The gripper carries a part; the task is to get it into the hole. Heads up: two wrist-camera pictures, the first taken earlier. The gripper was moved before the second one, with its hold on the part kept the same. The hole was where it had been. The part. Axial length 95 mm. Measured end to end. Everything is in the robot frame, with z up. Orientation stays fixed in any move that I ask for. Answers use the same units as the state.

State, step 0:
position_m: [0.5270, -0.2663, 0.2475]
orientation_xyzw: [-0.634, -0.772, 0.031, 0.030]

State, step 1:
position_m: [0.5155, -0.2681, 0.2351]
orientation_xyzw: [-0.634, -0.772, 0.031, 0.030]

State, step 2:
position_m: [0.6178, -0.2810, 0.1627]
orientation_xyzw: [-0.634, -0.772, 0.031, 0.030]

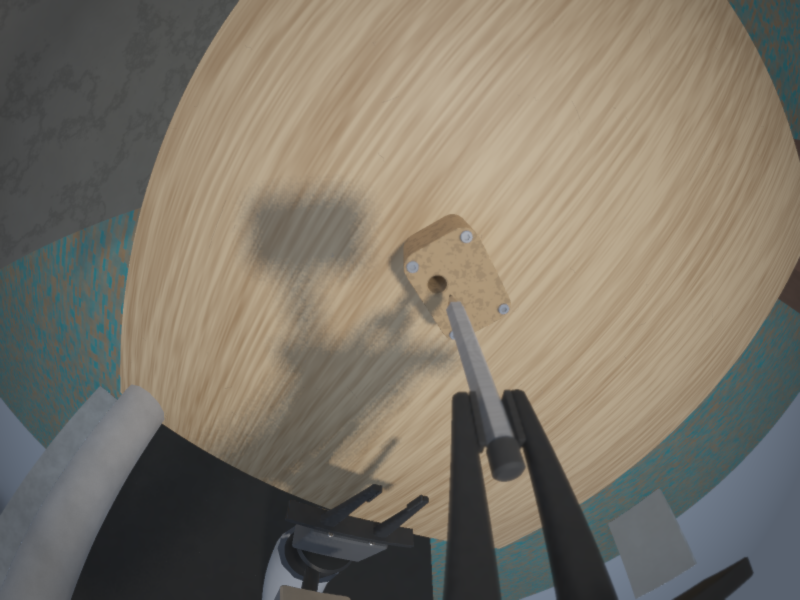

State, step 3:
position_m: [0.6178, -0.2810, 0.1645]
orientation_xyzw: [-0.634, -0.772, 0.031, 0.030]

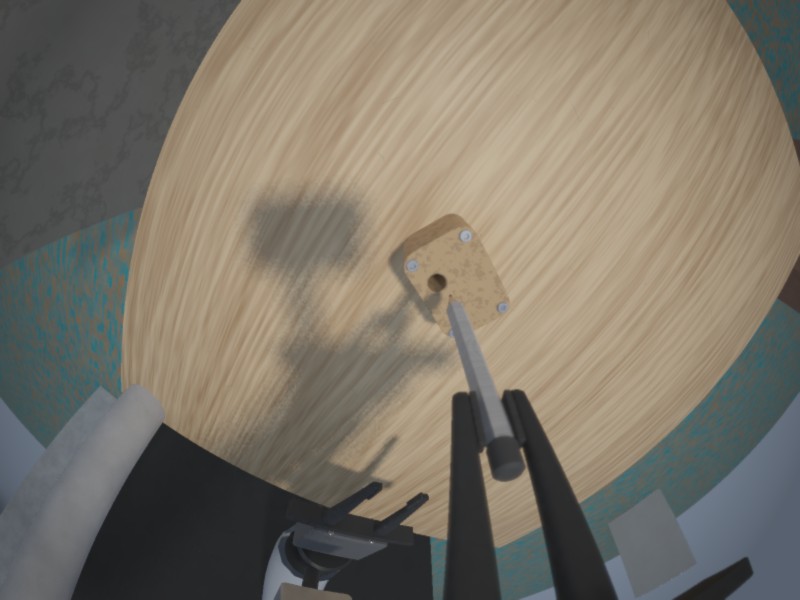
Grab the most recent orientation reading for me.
[-0.634, -0.772, 0.031, 0.030]

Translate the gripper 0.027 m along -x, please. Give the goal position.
[0.5908, -0.2810, 0.1645]

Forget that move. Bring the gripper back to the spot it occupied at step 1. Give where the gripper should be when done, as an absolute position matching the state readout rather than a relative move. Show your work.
Now at [0.6178, -0.2810, 0.1645]
Move by [-0.1023, 0.0129, 0.0706]
x: 0.6178 - 0.1023 = 0.5155
y: -0.2810 + 0.0129 = -0.2681
z: 0.1645 + 0.0706 = 0.2351
=> [0.5155, -0.2681, 0.2351]
